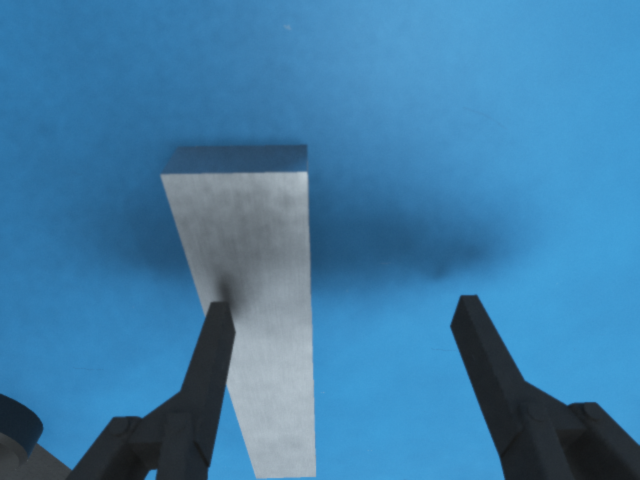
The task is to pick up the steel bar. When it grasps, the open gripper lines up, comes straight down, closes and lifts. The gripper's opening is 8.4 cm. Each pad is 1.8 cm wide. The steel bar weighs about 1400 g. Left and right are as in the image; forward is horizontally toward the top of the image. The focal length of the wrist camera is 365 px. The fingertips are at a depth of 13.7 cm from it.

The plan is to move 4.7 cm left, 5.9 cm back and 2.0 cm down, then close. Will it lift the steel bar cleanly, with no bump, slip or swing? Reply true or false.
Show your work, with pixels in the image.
Open fingertips: (164, 362) and (326, 357)
Their height above the table: 0.2 cm
Way in: clear.
The fingers overlap it by 1.6 cm from their tips.
Width at the pads: 4.1 cm
Once gripped, the pads press on it head-on.
Weight: about 1400 g
Center of mass: (272, 372), 0.1 cm horizontally from the middle of where it's gripped
The pads can hold that.
Answer: true

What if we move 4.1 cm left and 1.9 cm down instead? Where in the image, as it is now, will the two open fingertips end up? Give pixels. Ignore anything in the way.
(141, 282) and (343, 277)

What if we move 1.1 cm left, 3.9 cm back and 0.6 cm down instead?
(222, 362) and (406, 357)

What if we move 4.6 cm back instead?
(247, 382) and (431, 377)

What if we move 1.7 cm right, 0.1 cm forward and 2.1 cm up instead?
(272, 366) and (524, 359)

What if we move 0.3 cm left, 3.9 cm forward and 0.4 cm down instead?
(205, 227) and (469, 221)

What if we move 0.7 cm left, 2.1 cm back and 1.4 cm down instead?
(228, 323) and (417, 318)
